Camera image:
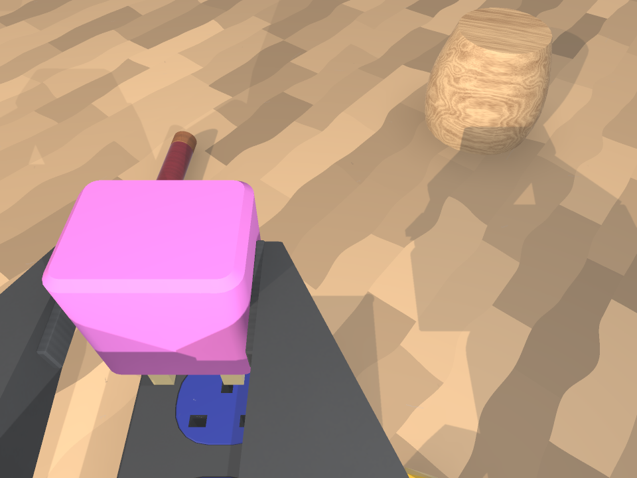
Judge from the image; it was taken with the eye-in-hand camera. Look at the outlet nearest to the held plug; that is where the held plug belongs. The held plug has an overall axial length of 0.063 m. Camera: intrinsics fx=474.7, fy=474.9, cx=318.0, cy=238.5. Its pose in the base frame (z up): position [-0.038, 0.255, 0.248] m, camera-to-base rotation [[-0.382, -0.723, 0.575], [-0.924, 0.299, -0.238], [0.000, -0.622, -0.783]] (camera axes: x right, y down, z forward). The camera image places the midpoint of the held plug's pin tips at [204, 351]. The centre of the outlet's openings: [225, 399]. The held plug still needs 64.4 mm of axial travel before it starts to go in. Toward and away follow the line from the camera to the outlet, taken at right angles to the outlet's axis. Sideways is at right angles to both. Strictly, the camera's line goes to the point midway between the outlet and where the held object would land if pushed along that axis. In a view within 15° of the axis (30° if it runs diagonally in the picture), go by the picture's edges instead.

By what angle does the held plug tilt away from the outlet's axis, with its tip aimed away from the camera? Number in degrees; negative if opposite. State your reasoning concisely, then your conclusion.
If it were straight, the held plug would be seen about 28° from end-on
It's seen about 29° from end-on
Its top leans 29 - 28 = 1° farther from the camera, so its tip points closer to the camera
Answer: -1

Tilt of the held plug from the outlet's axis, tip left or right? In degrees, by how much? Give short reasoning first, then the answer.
Tip at [204, 351]
50 mm back along its center line: [167, 260]
If it were straight, that would be at [167, 263]
The difference has a component of 1.9 px right
At about 4.21 px/mm, that's 1.9 / 4.21 = 0.5 mm
Its top leans asin(0.5 / 50) = 1° that way, so its tip points left
Answer: Left, 1°

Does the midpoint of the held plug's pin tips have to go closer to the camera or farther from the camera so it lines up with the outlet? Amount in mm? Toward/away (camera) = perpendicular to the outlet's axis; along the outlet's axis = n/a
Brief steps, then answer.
Tip at [204, 351], outlet at [225, 399]
Gap along the axis ≈ 64.4 mm
Pushed straight in, it lands at [232, 416]
Its miss has a component of 17.9 px closer to the camera
Scale that way ≈ 2.17 px/mm
Offset = 17.9 / 2.17 = 8.2 mm
Answer: Farther, 8.2 mm

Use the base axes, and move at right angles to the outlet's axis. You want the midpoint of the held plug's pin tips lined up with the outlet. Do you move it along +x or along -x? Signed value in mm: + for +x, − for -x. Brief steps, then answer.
Move right ≈ 0.2 mm, along [0.11, -0.99, 0.00]
Move farther from the camera ≈ 8.3 mm, along [0.99, 0.11, 0.00]
x: 0.2 × 0.11 + 8.3 × 0.99 = 8.2 mm
Answer: 8.2

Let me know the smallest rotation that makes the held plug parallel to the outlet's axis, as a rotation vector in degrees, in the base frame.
[0, -1, 0]

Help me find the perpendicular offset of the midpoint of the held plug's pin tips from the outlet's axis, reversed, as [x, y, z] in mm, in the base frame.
[8.2, 0.7, 0.0]

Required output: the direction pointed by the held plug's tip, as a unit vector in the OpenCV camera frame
[0.00, 0.64, 0.77]

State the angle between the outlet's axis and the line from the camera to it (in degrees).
22°

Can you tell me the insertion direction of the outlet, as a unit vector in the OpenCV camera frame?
[0.00, 0.62, 0.78]
